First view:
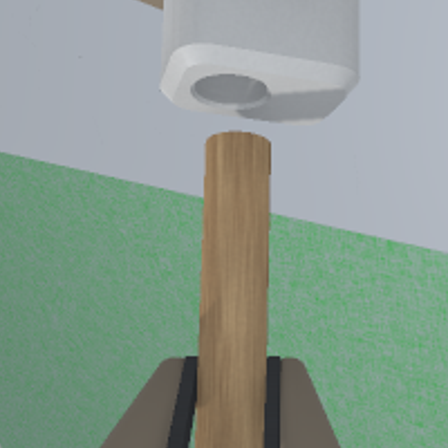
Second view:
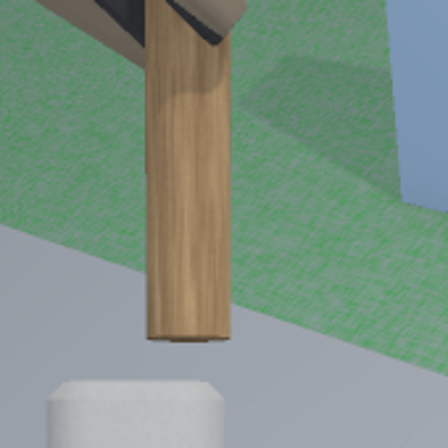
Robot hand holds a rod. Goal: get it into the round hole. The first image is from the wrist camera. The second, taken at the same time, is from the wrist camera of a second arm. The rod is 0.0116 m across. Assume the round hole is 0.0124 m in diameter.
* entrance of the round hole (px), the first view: (231, 92)
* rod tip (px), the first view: (238, 144)
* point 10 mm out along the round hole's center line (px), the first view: (229, 148)
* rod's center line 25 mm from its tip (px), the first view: (234, 282)
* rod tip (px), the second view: (188, 339)
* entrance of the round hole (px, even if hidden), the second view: (136, 383)
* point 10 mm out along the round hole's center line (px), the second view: (136, 308)
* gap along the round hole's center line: 6.2 mm
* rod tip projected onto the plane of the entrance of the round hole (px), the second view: (188, 384)
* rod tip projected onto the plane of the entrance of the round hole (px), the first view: (239, 111)

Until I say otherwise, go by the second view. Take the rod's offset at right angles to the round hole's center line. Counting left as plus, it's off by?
-7.0 mm

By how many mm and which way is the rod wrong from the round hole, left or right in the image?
7.0 mm right

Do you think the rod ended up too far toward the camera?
No

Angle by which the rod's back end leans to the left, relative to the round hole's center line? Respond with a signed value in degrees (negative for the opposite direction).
0

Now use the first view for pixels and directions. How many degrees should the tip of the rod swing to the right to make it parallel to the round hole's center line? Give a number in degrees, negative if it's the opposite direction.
0

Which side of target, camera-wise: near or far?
Far.

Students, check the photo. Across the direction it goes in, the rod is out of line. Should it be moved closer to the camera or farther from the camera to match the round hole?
Closer
